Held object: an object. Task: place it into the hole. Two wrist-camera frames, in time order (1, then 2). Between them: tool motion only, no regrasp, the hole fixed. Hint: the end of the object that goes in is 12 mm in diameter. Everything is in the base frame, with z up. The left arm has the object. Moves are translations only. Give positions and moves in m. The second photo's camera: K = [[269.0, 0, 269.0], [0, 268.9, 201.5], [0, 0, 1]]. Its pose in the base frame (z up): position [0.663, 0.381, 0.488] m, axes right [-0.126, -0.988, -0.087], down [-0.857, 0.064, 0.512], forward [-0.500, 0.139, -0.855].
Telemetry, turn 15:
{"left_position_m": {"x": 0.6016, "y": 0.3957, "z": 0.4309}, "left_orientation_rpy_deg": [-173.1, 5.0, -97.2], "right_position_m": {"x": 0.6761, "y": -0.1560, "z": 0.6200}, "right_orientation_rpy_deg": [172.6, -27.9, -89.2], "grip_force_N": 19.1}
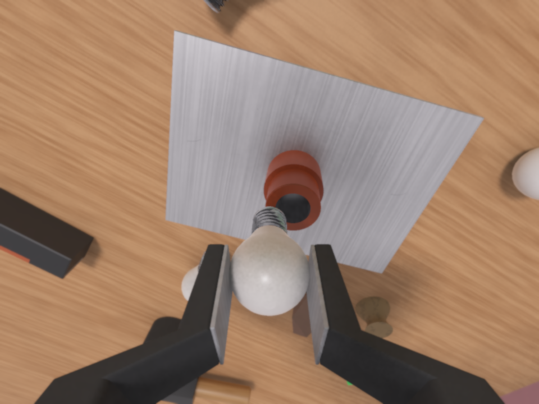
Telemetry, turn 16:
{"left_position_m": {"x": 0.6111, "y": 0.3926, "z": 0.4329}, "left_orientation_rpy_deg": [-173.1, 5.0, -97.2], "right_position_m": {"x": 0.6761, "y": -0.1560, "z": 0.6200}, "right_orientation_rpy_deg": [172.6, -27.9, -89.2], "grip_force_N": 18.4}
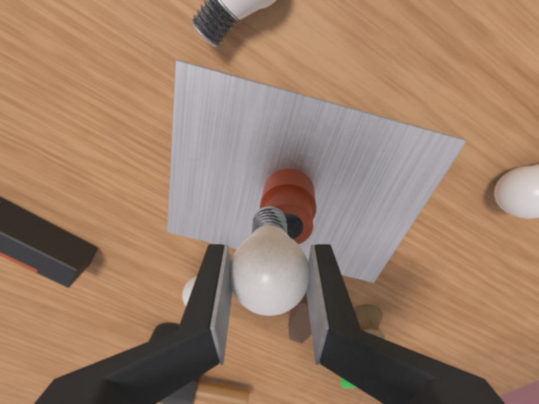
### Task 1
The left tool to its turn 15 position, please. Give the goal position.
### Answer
{"x": 0.6016, "y": 0.3957, "z": 0.4309}

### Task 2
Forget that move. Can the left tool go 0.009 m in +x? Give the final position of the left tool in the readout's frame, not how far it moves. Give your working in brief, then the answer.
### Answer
Now at {"x": 0.6111, "y": 0.3926, "z": 0.4329}
Move by {"x": 0.0090, "y": 0.0000, "z": 0.0000}
x: 0.6111 + 0.0090 = 0.6201
y: 0.3926 + 0.0000 = 0.3926
z: 0.4329 + 0.0000 = 0.4329
Final answer: {"x": 0.6201, "y": 0.3926, "z": 0.4329}
